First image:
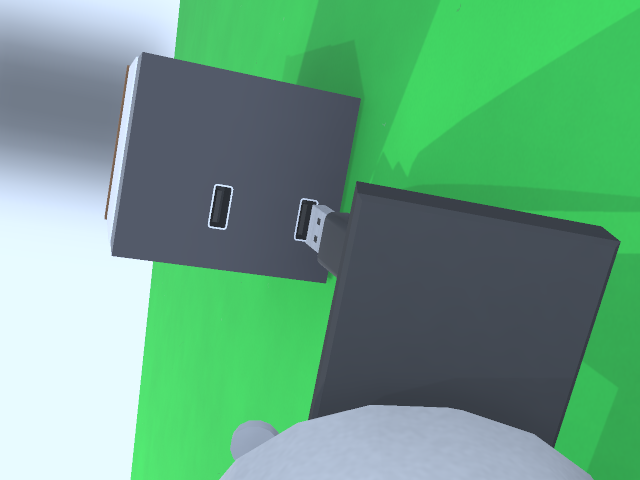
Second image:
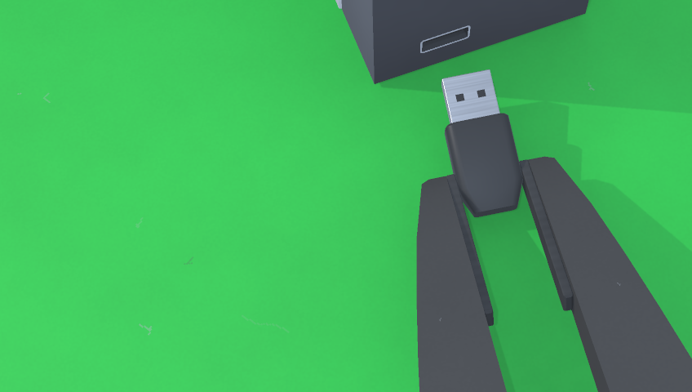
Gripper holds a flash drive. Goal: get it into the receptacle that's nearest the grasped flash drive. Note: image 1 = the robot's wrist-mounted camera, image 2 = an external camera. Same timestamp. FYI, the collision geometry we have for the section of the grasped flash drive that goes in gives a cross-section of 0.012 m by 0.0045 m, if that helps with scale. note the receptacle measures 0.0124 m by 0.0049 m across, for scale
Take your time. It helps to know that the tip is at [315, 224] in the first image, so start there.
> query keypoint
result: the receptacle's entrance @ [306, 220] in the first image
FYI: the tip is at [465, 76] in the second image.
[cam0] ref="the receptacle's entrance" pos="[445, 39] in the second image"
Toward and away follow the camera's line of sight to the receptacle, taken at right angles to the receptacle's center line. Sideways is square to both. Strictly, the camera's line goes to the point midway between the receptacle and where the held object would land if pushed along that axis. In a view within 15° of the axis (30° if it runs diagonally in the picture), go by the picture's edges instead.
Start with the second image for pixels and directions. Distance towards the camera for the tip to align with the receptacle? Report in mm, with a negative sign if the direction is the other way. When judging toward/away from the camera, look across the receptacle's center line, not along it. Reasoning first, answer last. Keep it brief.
The second image: tip at [465, 76], receptacle at [445, 39]
The first image: tip at [315, 224], receptacle at [306, 220]
Let g be the gap along the axis, d the offset away from the second image's camera, and s the offset to the right in the second image
s ≈ 0.6 mm
In the second image it looks 10.3 mm out along the axis: 0.88 g + 0.48 d = 10.3
In the first image it looks 3.0 mm out along the axis: 0.3 g + 0.8 d - 0.52 s = 3.0
Solving: g = 11.9 mm, d = -0.3 mm
Final answer: -0.3
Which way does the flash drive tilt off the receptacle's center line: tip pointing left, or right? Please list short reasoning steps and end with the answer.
Tip at [465, 76]
30 mm back along its center line: [491, 193]
If it were straight, that would be at [514, 179]
The difference has a component of 26.3 px left
At about 4.24 px/mm, that's 26.3 / 4.24 = 6.2 mm
Its rear end leans asin(6.2 / 30) = 12° that way, so its tip points right
Final answer: right
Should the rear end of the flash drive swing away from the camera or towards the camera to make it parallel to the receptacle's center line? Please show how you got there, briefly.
If it were straight, the flash drive would be seen about 63° from end-on
It's seen about 73° from end-on
Its rear end leans 73 - 63 = 10° away from the camera, so its tip points towards the camera
Final answer: towards
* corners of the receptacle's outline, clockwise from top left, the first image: [302, 199], [317, 201], [309, 240], [295, 238]
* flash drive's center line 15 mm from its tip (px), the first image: [338, 241]
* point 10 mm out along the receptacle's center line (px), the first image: [315, 224]
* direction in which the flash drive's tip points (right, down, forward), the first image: [-0.43, -0.34, 0.83]
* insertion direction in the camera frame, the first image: [-0.28, -0.17, 0.95]
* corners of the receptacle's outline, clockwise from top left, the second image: [422, 41], [468, 26], [467, 37], [421, 52]
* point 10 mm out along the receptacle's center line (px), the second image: [460, 71]
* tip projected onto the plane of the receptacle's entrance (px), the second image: [446, 37]
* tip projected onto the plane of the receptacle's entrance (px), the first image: [304, 218]
